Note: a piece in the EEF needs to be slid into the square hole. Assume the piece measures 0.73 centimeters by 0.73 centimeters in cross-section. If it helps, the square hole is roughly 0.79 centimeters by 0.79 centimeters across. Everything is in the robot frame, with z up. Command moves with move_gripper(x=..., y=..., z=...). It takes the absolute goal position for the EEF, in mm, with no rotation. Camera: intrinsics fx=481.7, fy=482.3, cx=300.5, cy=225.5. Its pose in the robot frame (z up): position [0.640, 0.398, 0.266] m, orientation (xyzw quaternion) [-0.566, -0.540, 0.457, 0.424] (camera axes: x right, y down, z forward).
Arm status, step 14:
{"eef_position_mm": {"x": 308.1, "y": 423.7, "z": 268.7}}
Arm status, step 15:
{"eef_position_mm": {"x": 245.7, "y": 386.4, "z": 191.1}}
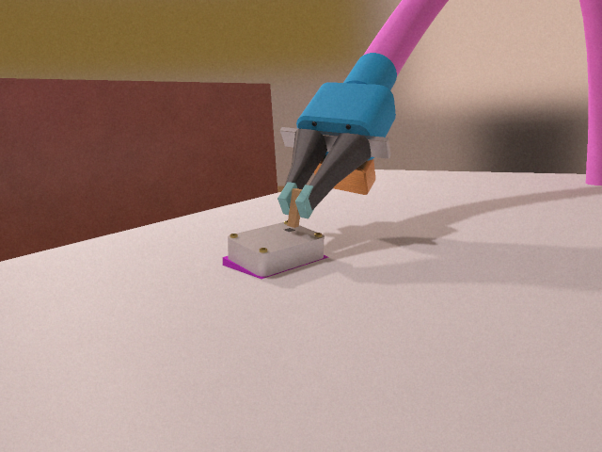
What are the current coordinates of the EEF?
{"x": 245.7, "y": 386.4, "z": 191.1}

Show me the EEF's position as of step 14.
{"x": 308.1, "y": 423.7, "z": 268.7}
